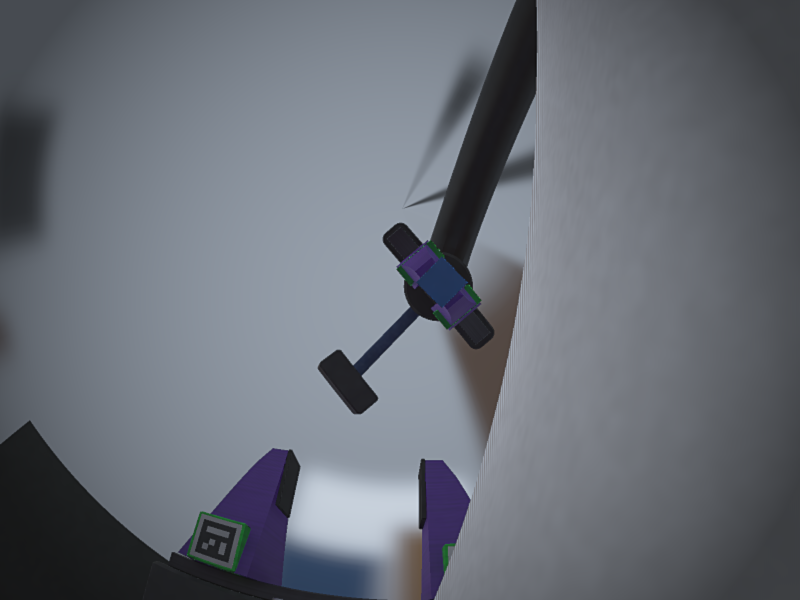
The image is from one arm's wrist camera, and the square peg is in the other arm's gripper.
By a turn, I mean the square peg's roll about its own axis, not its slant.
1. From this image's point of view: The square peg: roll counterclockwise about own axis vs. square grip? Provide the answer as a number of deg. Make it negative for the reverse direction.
4.8
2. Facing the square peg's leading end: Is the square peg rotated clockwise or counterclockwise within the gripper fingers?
Counterclockwise
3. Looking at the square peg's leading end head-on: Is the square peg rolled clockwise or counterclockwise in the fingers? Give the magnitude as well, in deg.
4.8° counterclockwise
